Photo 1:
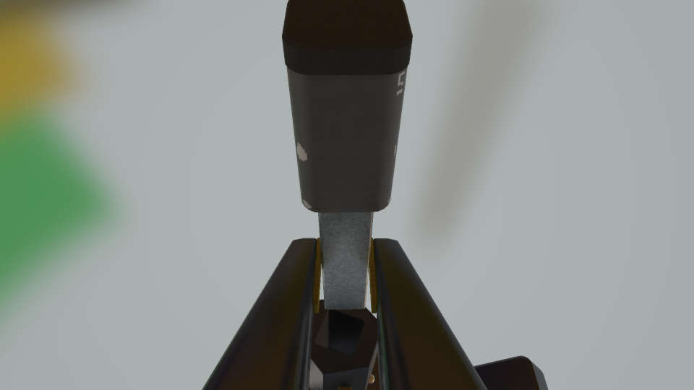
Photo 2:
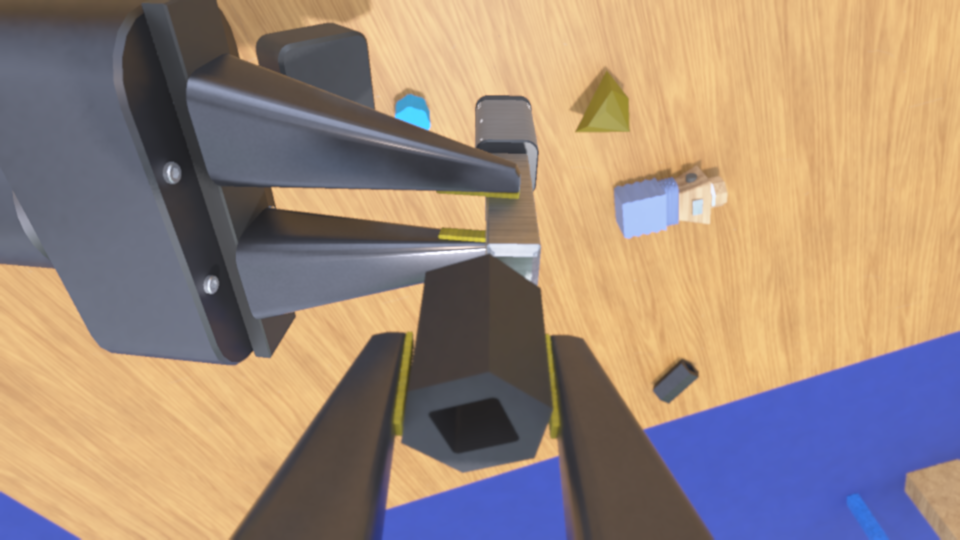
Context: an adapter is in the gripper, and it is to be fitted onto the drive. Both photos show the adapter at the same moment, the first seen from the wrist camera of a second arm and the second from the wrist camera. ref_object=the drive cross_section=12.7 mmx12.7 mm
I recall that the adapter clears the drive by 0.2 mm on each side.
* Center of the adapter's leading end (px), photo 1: (339,331)
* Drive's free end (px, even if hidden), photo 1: (344,293)
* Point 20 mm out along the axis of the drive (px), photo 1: (344,321)
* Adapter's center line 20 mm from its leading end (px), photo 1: (338,355)
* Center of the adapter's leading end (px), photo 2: (478,304)
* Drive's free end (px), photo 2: (513,271)
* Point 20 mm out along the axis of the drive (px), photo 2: (517,328)
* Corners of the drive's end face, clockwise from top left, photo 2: (491,252), (537,253), (533,289), (490,288)
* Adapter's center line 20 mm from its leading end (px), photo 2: (476,371)
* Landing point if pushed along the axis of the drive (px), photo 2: (478,276)
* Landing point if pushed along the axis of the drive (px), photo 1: (339,317)

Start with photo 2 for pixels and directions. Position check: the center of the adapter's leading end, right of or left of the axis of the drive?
Left

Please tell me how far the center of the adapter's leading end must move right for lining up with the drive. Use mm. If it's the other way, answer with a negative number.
8

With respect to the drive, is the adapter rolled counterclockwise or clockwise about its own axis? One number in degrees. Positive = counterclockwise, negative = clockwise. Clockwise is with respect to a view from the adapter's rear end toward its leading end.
21

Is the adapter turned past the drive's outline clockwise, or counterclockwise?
counterclockwise

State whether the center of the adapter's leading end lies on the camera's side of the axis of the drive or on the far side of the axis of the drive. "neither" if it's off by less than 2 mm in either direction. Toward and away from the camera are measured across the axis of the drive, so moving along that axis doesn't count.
neither

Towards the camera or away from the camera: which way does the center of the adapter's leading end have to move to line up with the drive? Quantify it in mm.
1 mm towards

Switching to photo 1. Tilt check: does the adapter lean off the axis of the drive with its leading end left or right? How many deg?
2 deg right
